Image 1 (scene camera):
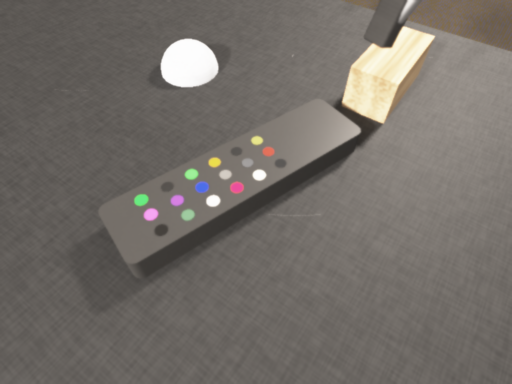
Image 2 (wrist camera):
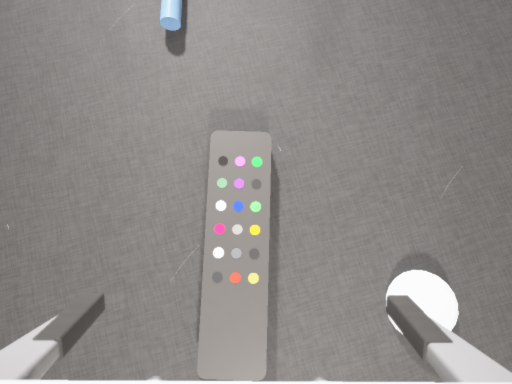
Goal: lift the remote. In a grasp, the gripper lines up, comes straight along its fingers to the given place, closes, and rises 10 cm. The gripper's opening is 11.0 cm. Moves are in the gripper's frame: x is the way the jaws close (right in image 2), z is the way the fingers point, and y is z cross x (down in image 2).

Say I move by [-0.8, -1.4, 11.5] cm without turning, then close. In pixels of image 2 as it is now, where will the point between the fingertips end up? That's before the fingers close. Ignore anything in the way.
[239, 206]

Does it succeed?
Yes.

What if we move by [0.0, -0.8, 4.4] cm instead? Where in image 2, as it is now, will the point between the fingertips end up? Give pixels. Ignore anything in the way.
[247, 247]

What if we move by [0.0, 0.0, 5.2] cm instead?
[248, 256]

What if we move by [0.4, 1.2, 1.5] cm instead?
[256, 310]

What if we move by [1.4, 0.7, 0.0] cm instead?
[281, 319]
